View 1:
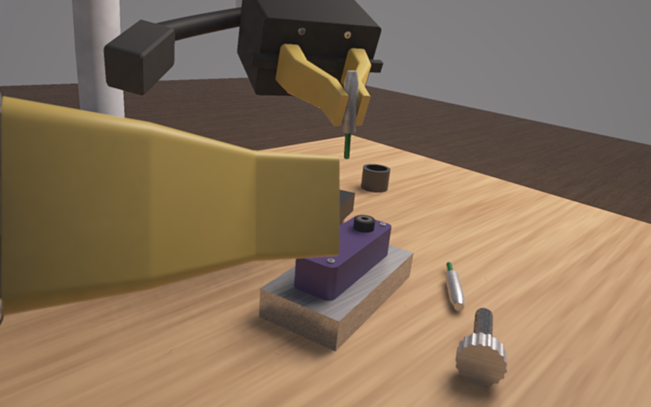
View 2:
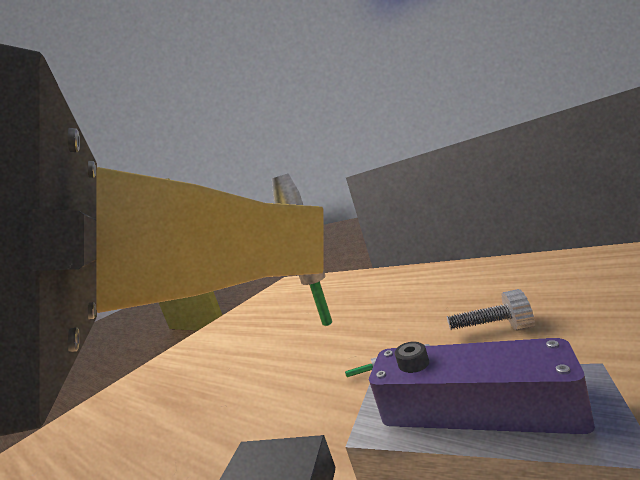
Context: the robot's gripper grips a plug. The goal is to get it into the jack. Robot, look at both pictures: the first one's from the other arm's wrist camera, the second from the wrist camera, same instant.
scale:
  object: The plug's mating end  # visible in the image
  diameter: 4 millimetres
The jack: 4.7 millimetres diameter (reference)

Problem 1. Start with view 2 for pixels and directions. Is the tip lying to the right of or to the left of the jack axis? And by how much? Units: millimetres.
28 mm left
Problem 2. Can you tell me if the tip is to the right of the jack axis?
no
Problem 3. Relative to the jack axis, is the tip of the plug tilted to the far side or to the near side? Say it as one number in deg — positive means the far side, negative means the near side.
2
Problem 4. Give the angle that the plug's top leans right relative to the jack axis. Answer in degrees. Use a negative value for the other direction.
1
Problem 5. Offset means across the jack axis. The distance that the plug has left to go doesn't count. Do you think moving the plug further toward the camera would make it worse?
Yes
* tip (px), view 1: [346, 158]
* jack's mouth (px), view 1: [364, 218]
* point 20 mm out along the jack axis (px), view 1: [368, 188]
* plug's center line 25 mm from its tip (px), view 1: [349, 120]
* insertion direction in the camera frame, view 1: [-0.09, 0.93, 0.36]
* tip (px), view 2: [327, 324]
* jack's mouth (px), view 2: [409, 349]
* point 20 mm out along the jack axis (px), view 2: [397, 307]
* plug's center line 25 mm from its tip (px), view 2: [307, 261]
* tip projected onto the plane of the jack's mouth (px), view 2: [350, 392]
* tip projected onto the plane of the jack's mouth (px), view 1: [342, 199]
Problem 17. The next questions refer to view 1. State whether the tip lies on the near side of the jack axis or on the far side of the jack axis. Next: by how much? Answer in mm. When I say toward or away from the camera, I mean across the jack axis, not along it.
29 mm to the far side
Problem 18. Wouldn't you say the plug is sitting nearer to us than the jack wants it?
No
